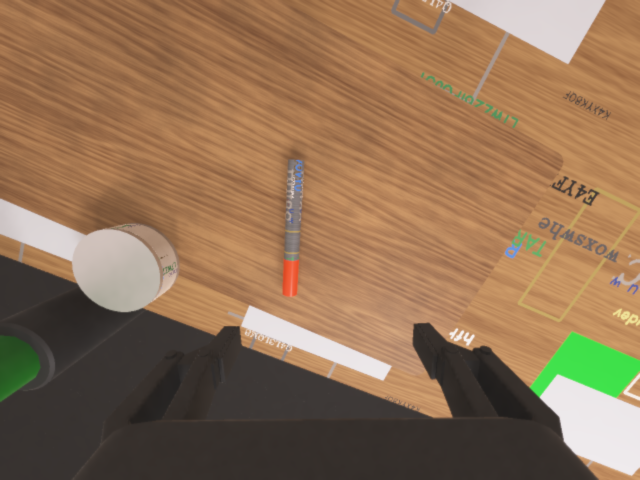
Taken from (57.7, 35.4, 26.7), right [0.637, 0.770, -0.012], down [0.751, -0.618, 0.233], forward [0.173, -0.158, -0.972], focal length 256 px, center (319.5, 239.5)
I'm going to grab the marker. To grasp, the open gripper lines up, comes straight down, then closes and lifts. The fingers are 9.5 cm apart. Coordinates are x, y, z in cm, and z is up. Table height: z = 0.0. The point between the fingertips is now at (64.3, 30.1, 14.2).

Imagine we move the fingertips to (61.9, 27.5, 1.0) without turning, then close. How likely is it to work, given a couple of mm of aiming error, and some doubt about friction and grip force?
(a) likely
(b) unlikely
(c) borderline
c

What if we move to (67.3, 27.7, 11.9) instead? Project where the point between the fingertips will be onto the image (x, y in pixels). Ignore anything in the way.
(325, 365)
